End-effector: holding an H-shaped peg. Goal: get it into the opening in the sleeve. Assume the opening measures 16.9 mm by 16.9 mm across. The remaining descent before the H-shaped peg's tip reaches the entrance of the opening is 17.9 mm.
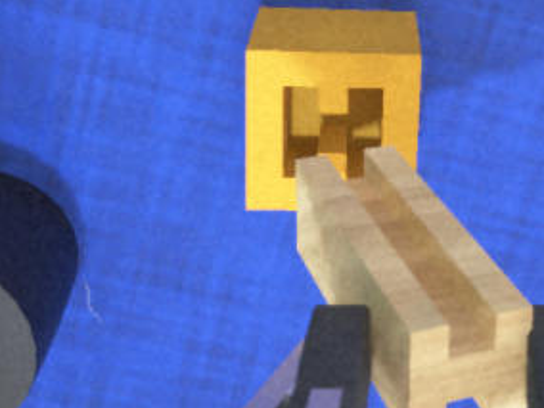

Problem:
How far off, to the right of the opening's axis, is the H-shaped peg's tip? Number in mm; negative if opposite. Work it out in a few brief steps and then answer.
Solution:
Leading end at [345, 197], opening at [332, 133]
Gap along the axis ≈ 17.9 mm
Pushed straight in, it lands at [346, 151]
Its miss has a component of 15.3 px right
Scale that way ≈ 5.86 px/mm
Offset = 15.3 / 5.86 = 2.6 mm
Answer: 2.6

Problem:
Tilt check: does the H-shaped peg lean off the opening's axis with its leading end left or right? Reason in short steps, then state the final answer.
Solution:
Leading end at [345, 197]
30 mm back along its center line: [415, 296]
If it were straight, that would be at [341, 298]
The difference has a component of 74.3 px right
At about 7.55 px/mm, that's 74.3 / 7.55 = 9.8 mm
Its back end leans asin(9.8 / 30) = 19° that way, so its leading end points left
Answer: left

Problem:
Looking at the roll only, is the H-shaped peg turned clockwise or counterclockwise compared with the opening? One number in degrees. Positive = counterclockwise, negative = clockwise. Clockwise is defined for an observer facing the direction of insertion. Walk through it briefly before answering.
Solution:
Across its leading end, its midline runs from [296, 205] to [391, 189]
Matched to the opening, that would run from [296, 204] to [391, 190]
So it's rolled about 2° counterclockwise
Answer: 2

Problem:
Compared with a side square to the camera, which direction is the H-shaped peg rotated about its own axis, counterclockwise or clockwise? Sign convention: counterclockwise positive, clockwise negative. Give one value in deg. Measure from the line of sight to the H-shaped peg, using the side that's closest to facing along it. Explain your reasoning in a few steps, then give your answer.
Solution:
Across its leading end, its midline runs from [296, 205] to [391, 189]
Square to the camera, that would run from [303, 227] to [385, 168]
So it's rolled about 30° clockwise
Answer: -30

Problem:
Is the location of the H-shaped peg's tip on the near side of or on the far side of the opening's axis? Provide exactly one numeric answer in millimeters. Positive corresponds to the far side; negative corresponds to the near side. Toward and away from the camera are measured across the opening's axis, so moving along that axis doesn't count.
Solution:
3.1

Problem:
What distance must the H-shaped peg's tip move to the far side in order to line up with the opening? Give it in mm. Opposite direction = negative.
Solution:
-3.1
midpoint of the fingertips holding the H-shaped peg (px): [446, 342]
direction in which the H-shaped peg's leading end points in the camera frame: [-0.39, -0.32, 0.86]
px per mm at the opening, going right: 5.9
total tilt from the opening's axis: 19 deg
